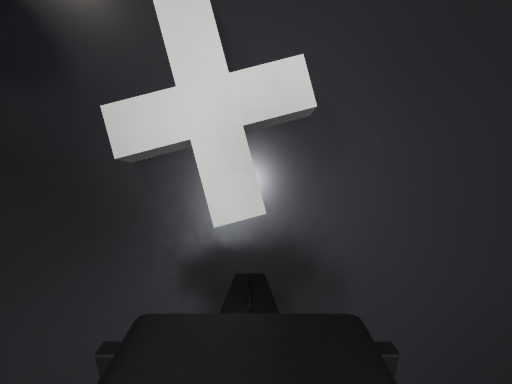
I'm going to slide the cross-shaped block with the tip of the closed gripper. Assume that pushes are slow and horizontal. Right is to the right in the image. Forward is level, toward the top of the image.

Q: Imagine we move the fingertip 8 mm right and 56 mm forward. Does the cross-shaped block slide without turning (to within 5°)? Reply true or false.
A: false

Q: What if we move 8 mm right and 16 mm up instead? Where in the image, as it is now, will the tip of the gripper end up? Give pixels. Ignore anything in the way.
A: (266, 293)

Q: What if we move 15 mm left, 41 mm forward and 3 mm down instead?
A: (223, 205)

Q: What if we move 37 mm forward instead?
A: (250, 213)

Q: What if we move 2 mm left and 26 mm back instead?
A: (245, 329)
